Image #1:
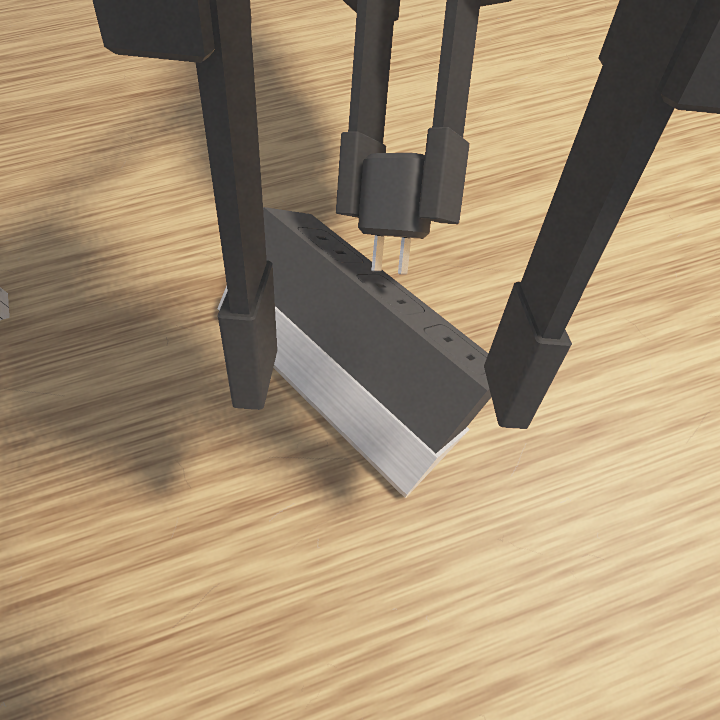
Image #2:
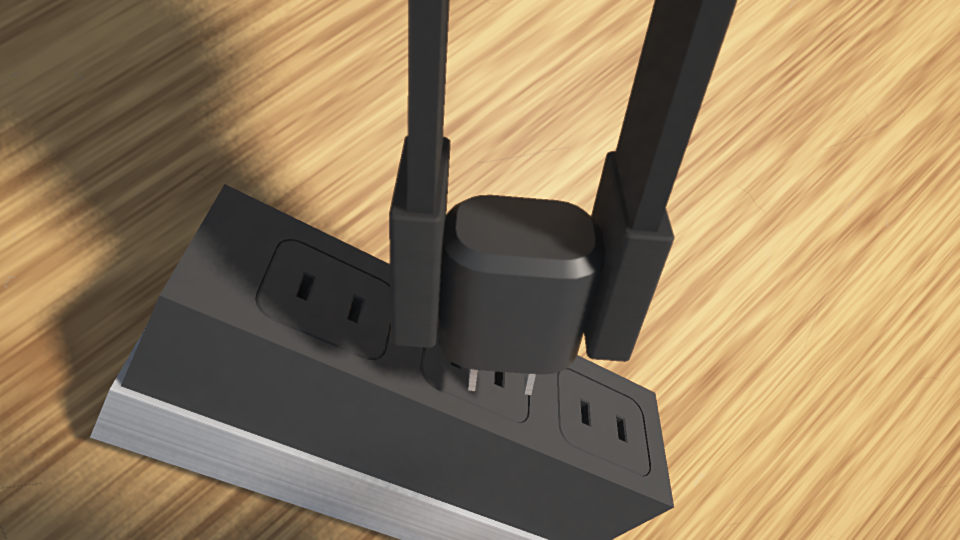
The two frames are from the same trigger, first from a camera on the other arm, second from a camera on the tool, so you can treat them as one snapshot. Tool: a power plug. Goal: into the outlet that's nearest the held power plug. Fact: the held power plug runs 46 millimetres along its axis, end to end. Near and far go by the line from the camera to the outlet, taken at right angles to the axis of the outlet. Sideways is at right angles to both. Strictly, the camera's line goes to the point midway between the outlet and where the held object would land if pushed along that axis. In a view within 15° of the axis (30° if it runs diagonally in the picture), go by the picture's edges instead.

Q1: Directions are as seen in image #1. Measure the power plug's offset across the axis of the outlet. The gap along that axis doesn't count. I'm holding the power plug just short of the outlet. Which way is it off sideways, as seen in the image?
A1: Left.
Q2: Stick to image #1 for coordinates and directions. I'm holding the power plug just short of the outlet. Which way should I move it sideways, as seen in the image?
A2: Right.
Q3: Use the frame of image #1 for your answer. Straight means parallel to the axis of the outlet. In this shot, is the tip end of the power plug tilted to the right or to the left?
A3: It's tilted to the right.
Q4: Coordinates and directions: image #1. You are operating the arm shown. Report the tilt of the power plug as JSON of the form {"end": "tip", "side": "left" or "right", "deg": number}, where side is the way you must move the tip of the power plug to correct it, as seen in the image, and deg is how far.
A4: {"end": "tip", "side": "left", "deg": 25}
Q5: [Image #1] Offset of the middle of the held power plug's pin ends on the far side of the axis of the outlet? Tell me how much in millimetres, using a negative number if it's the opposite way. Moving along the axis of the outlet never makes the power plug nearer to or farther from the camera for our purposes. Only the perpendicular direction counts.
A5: -11
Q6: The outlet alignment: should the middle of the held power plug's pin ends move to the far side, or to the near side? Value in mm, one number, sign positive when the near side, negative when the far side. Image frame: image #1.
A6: -11
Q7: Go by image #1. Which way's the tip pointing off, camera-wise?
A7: Toward the camera.
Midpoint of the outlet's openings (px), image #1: (391, 293)
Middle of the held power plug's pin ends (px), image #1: (389, 272)
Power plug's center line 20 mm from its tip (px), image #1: (394, 224)
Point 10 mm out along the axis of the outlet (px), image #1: (402, 275)
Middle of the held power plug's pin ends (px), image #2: (499, 382)
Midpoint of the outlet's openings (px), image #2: (478, 364)
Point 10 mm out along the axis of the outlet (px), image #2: (500, 343)
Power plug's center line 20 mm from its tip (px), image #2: (509, 323)
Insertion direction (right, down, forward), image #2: [-0.54, 0.59, 0.60]
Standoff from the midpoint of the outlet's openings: 11 mm
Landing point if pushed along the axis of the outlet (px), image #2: (473, 405)
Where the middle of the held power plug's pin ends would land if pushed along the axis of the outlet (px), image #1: (376, 294)
